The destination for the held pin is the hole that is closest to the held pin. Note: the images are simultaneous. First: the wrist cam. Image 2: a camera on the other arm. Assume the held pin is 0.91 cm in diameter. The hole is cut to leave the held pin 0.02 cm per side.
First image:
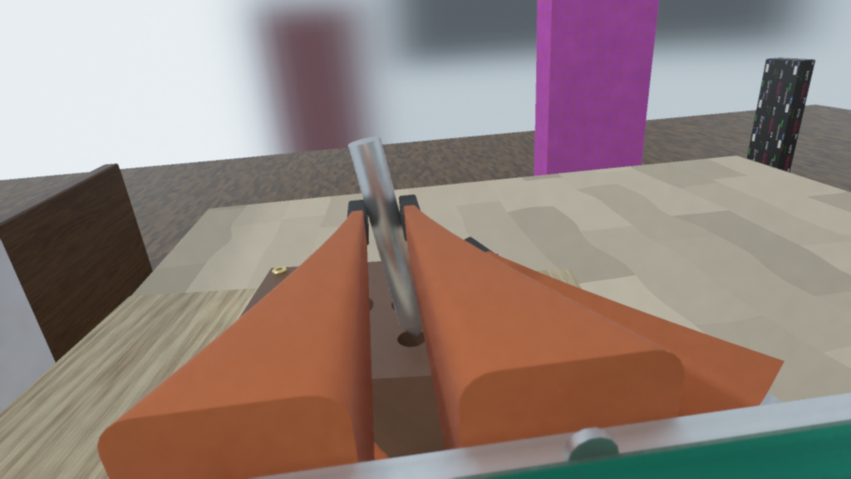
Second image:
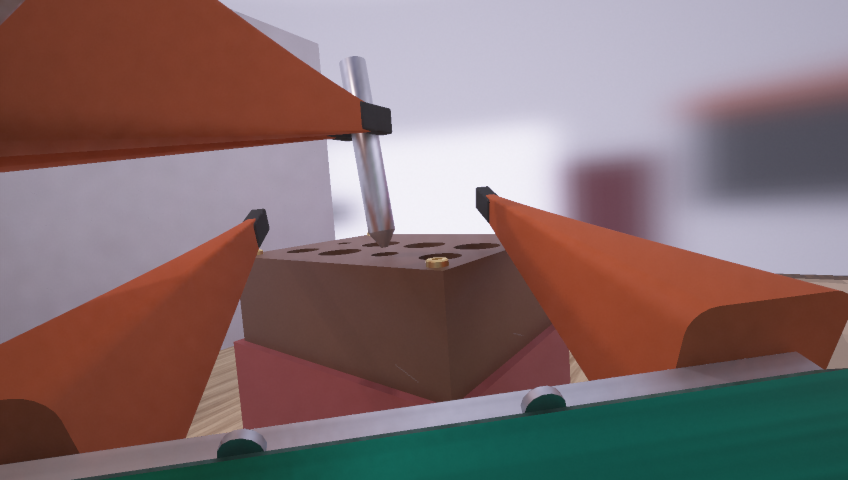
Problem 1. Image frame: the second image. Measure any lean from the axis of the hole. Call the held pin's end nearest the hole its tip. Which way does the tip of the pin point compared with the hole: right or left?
Right
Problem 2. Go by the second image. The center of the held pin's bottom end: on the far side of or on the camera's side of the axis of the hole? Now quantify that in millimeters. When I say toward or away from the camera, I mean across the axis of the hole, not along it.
camera's side, 2.5 mm
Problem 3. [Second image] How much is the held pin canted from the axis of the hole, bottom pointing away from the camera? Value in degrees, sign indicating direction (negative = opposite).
-7
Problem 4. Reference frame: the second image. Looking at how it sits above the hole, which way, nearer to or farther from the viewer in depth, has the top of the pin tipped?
Away from the viewer
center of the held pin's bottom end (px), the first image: x=416, y=334
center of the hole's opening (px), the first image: x=411, y=338
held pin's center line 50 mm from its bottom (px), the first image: x=376, y=187
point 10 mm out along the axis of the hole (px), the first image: x=409, y=312
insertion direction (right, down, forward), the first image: [0.07, 0.92, 0.39]
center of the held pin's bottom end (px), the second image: x=384, y=247
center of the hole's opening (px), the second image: x=384, y=254
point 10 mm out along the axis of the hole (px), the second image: x=382, y=224
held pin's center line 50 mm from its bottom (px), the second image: x=359, y=101
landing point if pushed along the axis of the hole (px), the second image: x=385, y=255
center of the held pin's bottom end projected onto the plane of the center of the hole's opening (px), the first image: x=417, y=341
